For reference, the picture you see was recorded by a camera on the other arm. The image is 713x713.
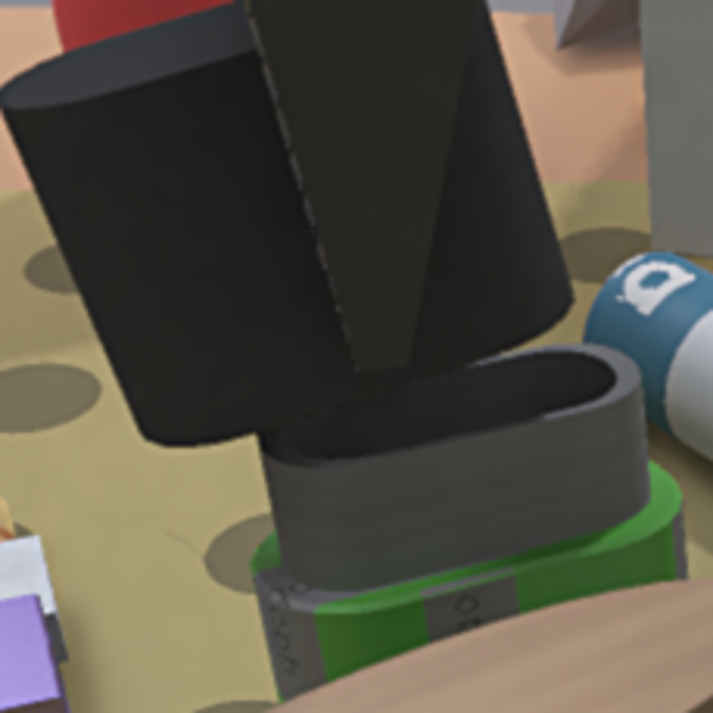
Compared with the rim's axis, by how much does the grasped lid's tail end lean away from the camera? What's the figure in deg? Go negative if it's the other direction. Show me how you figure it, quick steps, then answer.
If it were straight, the grasped lid would be seen about 66° from end-on
It's seen about 70° from end-on
Its tail end leans 70 - 66 = 4° farther from the camera, so its leading end points closer to the camera
Answer: 4
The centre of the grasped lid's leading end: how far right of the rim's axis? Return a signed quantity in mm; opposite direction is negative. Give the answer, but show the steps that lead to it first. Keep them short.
Leading end at [359, 359], rim at [451, 402]
Gap along the axis ≈ 5.6 mm
Pushed straight on, it lands at [368, 413]
Its miss has a component of 84.0 px left
Scale that way ≈ 10.66 px/mm
Offset = 84.0 / 10.66 = 7.9 mm
Answer: -7.9
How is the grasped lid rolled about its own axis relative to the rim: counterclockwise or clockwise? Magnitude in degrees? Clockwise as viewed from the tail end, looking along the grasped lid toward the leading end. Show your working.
Across its leading end, its midline runs from [139, 429] to [572, 290]
Matched to the rim, that would run from [142, 441] to [563, 282]
So it's rolled about 8° clockwise
Answer: Clockwise, 8°
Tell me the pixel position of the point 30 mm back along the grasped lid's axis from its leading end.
[244, 42]
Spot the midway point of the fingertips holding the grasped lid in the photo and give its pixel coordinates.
[356, 292]
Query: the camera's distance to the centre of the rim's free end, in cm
21.4 cm
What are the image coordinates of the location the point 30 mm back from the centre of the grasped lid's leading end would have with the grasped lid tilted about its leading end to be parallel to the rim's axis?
[303, 36]
